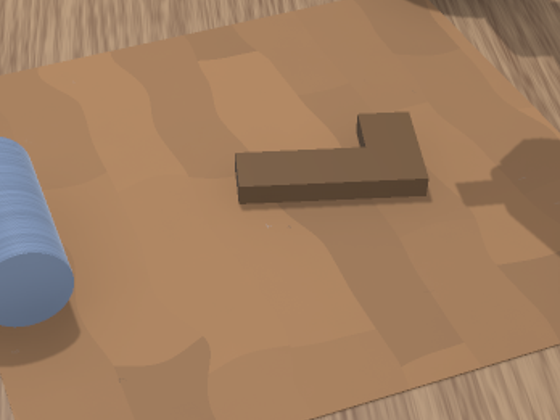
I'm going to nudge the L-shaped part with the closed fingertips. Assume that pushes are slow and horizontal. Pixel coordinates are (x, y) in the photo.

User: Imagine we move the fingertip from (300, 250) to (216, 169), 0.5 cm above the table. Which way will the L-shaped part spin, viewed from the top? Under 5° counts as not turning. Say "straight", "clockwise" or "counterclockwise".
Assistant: clockwise
